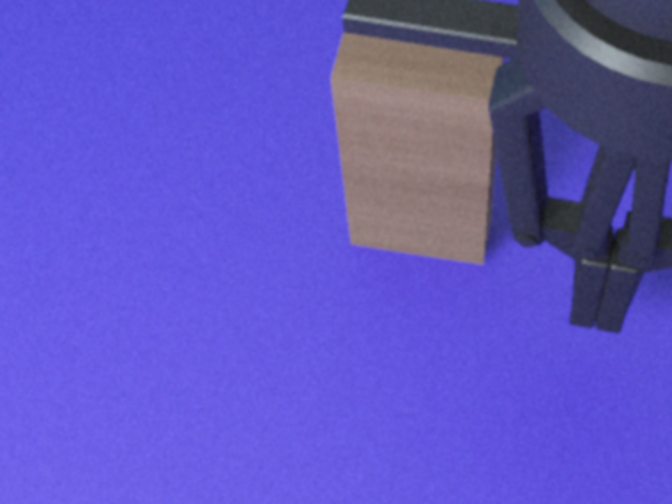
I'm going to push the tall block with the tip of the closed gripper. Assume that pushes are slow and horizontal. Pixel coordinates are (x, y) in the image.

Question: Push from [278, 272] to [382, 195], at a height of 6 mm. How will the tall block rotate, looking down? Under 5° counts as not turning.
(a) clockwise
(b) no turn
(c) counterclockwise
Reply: a

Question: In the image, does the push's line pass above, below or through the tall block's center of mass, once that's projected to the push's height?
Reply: Above it
